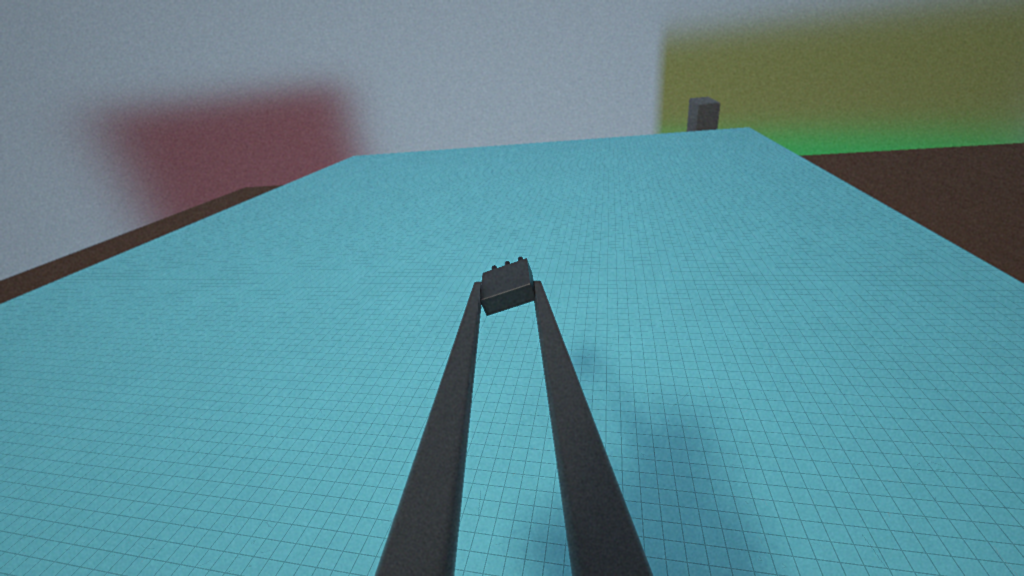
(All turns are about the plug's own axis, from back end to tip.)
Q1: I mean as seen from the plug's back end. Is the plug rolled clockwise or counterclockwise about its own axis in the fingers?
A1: Counterclockwise
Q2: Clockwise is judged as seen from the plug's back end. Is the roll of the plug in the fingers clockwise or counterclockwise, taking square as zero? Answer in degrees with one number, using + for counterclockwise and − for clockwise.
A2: 19
